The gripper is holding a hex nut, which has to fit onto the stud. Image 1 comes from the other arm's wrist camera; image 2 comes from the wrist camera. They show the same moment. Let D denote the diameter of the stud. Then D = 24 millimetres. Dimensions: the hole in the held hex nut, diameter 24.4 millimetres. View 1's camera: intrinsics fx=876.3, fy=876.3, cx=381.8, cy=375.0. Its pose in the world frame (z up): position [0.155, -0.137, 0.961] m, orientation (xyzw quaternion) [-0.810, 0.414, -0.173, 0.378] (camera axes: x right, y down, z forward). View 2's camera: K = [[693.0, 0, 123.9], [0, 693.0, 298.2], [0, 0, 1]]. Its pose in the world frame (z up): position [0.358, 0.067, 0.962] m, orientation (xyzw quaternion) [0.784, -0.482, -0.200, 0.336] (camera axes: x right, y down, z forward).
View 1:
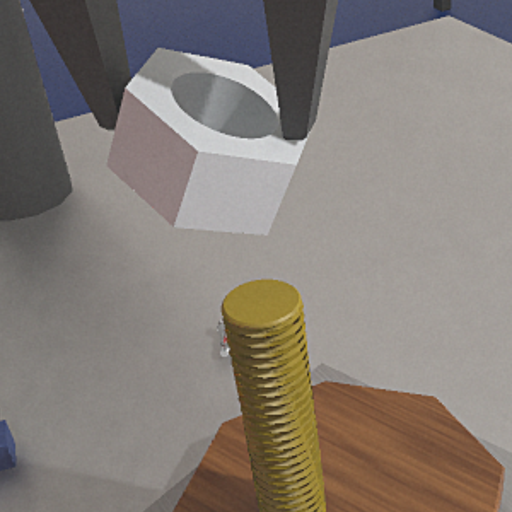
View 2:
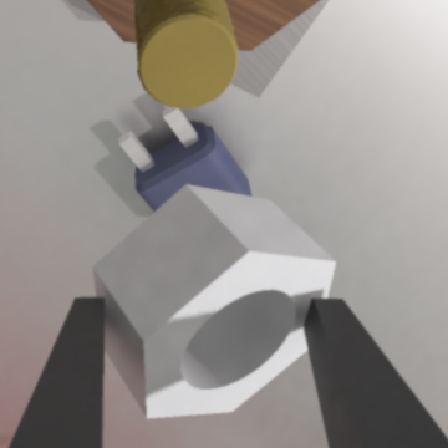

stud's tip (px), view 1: (261, 300)
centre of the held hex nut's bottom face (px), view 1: (201, 178)
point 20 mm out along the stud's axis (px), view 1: (252, 241)
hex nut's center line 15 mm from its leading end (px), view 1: (218, 125)
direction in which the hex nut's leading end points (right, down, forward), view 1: [-0.40, 0.66, 0.64]
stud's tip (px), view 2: (188, 65)
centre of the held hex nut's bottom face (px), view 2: (183, 273)
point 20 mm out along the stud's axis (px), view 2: (195, 112)
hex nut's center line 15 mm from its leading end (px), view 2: (223, 322)
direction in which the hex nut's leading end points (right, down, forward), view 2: [-0.44, -0.63, 0.64]
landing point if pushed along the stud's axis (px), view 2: (170, 137)
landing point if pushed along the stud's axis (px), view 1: (231, 340)
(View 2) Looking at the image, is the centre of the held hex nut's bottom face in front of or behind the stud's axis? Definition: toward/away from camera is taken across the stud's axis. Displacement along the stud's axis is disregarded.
behind
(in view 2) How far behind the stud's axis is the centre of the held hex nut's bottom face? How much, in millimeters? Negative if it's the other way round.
+18.1
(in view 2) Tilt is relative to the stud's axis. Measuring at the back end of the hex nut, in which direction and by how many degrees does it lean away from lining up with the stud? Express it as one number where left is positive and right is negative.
-25°
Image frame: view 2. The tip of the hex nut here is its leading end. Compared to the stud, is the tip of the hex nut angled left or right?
Left.
